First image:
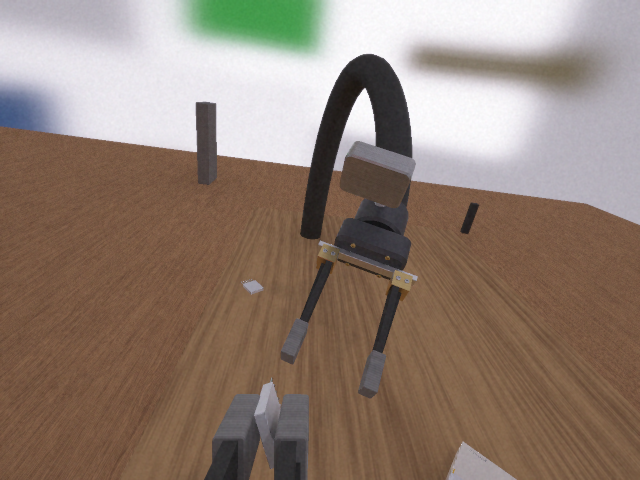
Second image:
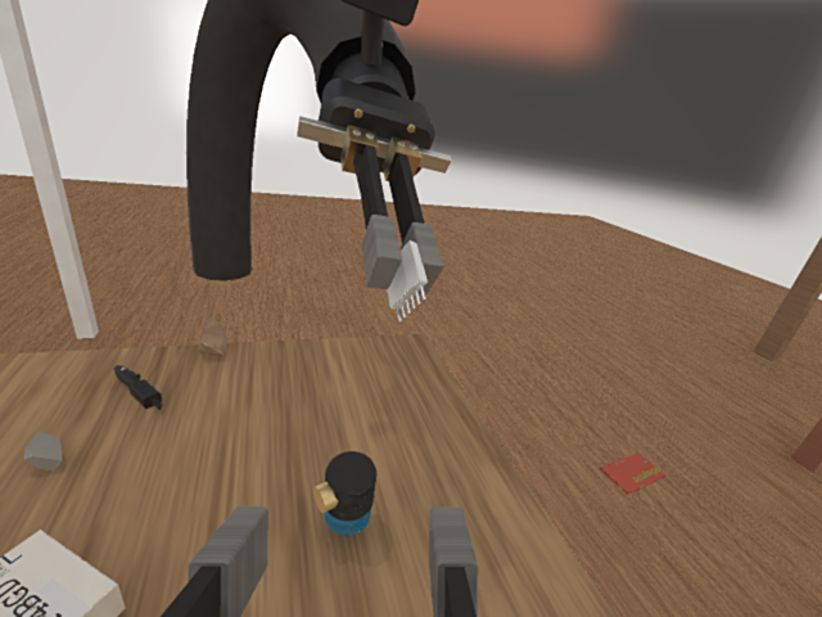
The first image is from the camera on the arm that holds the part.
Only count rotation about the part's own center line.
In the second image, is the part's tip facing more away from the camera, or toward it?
toward
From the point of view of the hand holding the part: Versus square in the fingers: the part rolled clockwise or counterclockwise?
counterclockwise
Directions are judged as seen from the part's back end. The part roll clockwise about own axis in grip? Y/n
no
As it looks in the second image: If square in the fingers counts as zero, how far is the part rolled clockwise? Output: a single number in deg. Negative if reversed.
17.2
